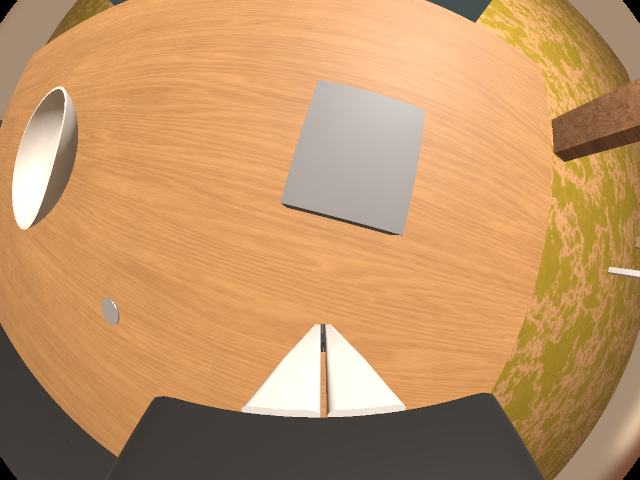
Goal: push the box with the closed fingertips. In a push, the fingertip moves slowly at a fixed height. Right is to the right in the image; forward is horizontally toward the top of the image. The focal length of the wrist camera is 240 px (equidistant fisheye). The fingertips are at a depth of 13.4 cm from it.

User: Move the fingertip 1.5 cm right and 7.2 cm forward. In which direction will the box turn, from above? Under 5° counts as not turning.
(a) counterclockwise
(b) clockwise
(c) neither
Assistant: c

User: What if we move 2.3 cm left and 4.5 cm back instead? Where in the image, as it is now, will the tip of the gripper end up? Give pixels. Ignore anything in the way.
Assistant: (288, 388)

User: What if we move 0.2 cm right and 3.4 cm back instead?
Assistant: (325, 376)

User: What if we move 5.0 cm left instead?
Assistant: (240, 325)
